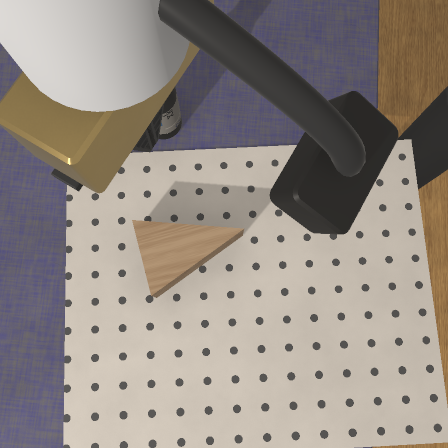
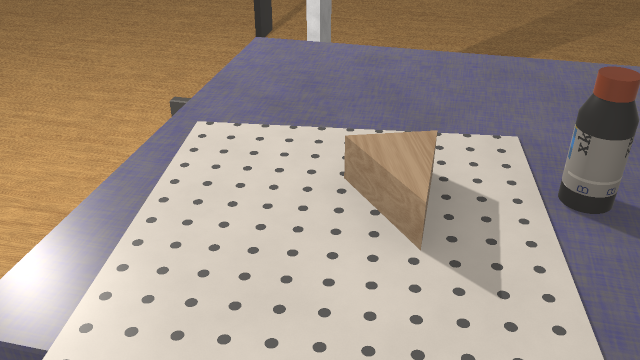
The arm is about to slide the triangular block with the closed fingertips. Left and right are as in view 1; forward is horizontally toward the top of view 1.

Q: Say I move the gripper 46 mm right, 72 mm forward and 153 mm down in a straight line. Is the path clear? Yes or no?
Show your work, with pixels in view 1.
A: Path of the gripper's tip: (150, 143) to (220, 130)
Height above the table: 199 mm to 46 mm
Nothing is in the way.
Answer: Yes
